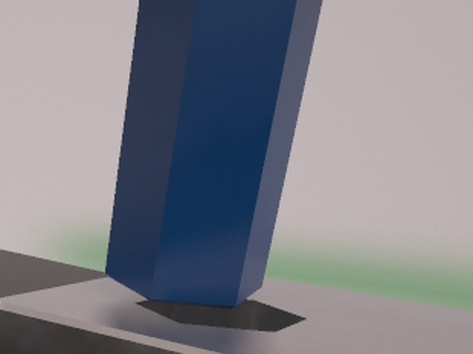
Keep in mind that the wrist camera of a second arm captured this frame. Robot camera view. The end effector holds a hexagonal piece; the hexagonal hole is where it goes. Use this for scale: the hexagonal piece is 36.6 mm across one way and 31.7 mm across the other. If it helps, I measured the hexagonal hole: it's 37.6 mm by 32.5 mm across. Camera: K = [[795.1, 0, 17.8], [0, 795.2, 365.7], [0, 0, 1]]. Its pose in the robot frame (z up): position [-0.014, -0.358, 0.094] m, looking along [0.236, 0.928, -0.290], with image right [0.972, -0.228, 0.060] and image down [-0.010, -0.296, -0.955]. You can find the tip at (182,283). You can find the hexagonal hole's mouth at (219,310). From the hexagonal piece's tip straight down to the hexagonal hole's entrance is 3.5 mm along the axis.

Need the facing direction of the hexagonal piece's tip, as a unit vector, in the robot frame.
[0.01, 0.13, -0.99]
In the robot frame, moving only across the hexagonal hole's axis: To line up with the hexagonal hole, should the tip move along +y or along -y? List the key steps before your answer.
Move right ≈ 9.0 mm, along [0.89, -0.45, 0.00]
Move farther from the camera ≈ -9.3 mm, along [0.45, 0.89, 0.00]
y: 9.0 × -0.45 + -9.3 × 0.89 = -12.3 mm
Final answer: -y
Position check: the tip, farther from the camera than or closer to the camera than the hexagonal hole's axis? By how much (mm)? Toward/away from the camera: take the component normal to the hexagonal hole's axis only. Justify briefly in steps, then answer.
Tip at (182,283), hexagonal hole at (219,310)
Gap along the axis ≈ 3.5 mm
Pushed straight in, it lands at (180,298)
Its miss has a component of 8.0 px farther from the camera
Scale that way ≈ 0.86 px/mm
Offset = 8.0 / 0.86 = 9.3 mm
Final answer: 9.3 mm farther
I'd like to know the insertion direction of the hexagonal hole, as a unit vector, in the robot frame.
[0.00, 0.00, -1.00]
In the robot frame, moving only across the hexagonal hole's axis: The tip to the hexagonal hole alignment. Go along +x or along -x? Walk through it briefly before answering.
Move right ≈ 9.0 mm, along [0.89, -0.45, 0.00]
Move farther from the camera ≈ -9.3 mm, along [0.45, 0.89, 0.00]
x: 9.0 × 0.89 + -9.3 × 0.45 = 3.8 mm
Final answer: +x
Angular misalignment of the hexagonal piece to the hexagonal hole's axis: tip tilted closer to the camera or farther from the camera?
farther
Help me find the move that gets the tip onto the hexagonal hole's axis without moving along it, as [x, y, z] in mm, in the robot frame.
[3.8, -12.4, 0.0]
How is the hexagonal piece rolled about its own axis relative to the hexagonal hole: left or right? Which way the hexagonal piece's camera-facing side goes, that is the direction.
right
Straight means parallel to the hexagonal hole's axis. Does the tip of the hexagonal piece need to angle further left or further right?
Further right
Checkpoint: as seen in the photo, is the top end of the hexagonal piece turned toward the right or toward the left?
right
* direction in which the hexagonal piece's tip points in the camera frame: [-0.08, 0.91, 0.41]
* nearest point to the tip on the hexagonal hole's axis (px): (222,295)
